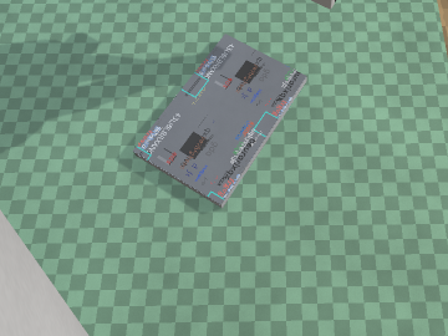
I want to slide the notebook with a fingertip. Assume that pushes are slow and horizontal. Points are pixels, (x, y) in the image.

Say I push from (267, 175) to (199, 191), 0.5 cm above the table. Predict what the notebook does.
It slides, and turns clockwise by about 20° (seen from above).
